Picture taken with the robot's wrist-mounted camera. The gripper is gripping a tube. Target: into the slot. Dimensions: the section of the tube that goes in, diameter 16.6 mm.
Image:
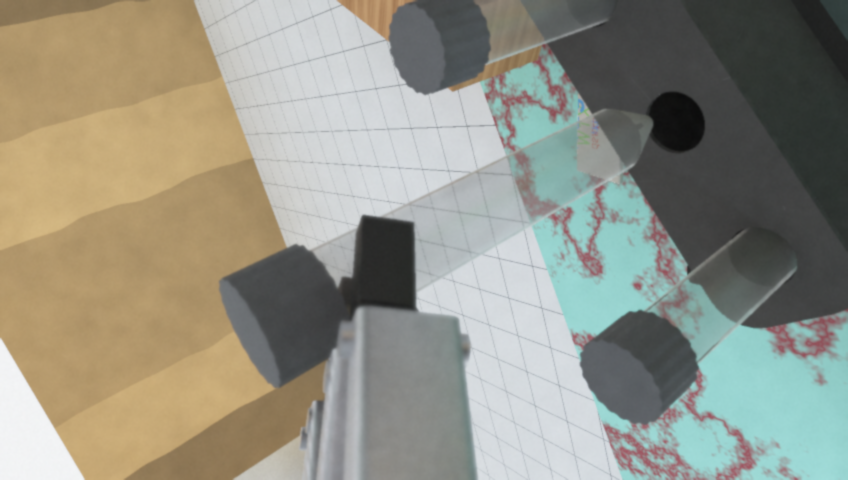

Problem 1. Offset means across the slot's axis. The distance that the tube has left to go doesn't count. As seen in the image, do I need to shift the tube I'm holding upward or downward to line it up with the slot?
downward
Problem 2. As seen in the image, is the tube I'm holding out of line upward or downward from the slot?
upward
